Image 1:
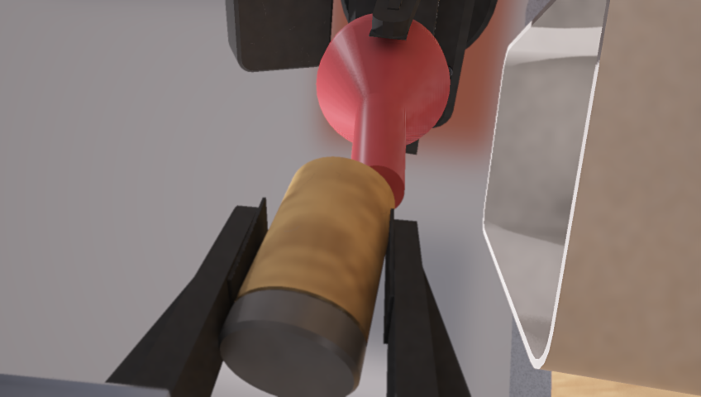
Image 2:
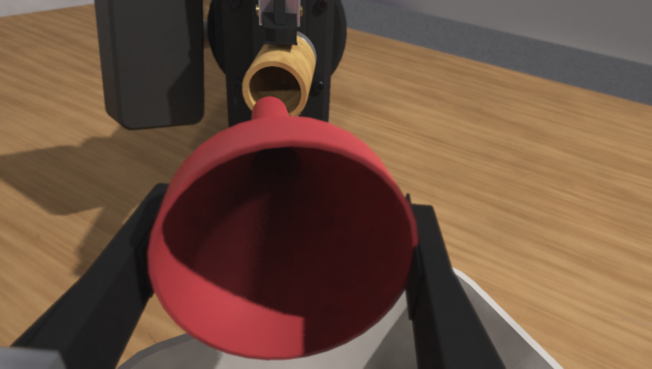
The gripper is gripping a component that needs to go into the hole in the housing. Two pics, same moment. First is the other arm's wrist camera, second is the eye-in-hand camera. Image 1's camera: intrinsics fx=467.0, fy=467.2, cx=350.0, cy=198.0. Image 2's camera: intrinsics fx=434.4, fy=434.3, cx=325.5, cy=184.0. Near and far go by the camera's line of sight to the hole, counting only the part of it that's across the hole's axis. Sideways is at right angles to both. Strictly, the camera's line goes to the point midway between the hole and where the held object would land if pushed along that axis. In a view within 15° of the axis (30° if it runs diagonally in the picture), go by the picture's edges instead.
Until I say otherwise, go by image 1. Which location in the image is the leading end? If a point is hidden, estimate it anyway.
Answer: (376, 190)

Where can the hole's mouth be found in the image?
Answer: (342, 198)

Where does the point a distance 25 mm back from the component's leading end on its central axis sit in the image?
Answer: (379, 137)

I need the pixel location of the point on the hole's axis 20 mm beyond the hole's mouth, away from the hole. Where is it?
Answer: (362, 137)

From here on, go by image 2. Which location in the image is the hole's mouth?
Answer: (274, 92)

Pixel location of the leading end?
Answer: (269, 113)

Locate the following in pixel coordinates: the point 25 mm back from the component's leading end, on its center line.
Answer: (273, 145)

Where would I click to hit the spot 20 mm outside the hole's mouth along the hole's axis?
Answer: (262, 122)

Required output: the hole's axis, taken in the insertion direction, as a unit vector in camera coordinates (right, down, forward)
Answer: [0.06, -0.55, 0.83]

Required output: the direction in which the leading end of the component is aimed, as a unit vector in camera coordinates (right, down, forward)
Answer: [-0.15, -0.45, 0.88]

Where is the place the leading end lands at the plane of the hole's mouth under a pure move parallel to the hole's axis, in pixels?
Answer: (270, 110)

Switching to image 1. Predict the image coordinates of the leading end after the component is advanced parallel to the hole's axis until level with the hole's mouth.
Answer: (374, 198)

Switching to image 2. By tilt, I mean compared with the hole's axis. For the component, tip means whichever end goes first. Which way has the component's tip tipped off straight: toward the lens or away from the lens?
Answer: Away from the lens, by 11°.

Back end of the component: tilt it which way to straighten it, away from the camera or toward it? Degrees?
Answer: Away from the camera, 11°

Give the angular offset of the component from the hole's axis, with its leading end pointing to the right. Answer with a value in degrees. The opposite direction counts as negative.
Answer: -9

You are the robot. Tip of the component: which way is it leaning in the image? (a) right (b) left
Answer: b

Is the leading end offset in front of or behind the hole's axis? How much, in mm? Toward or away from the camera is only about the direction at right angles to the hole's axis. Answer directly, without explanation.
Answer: 6 mm behind

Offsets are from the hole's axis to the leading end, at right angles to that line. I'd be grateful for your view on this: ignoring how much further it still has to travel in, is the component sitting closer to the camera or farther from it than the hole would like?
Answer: farther

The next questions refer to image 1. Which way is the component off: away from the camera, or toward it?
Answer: toward

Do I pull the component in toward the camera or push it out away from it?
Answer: Push it out away from the camera, 2 mm.
